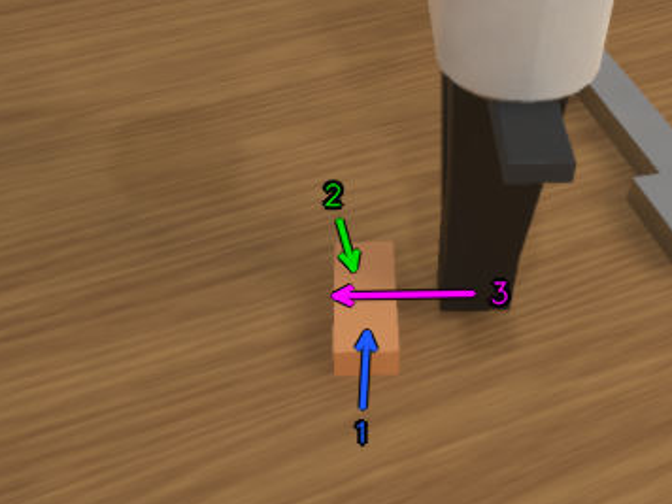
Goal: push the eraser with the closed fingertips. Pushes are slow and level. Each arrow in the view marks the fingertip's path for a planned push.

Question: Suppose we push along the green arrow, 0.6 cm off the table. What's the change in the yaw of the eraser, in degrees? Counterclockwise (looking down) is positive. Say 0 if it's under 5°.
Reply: 0
